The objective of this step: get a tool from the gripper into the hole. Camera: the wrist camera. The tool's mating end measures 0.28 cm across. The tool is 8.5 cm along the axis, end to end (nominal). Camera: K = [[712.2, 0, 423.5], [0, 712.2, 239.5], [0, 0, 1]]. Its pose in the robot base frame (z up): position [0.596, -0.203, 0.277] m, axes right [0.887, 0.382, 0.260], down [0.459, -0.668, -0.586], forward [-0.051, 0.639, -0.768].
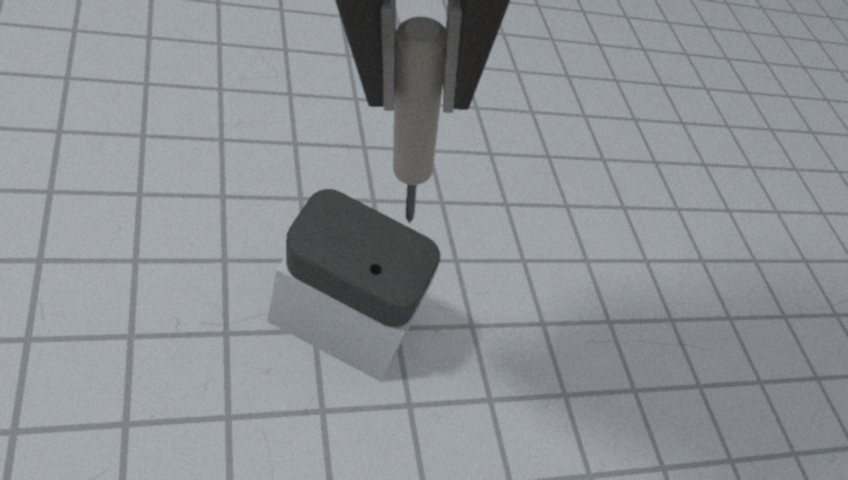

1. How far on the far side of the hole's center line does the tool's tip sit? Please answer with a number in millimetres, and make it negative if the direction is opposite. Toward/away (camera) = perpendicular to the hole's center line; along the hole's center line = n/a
-1.6
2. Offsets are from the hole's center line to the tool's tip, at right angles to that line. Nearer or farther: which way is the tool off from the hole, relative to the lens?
Nearer
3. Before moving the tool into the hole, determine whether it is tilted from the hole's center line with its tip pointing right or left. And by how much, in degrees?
right, 7°
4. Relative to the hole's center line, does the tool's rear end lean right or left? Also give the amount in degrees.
left, 7°
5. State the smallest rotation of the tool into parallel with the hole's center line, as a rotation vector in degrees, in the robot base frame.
[-2, 7, 1]
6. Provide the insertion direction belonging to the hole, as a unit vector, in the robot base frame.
[0.00, 0.22, -0.98]
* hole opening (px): [375, 269]
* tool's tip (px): [409, 222]
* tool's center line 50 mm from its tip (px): [415, 128]
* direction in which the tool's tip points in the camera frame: [-0.05, 0.45, 0.89]
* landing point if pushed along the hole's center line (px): [390, 277]
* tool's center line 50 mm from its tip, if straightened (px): [440, 132]
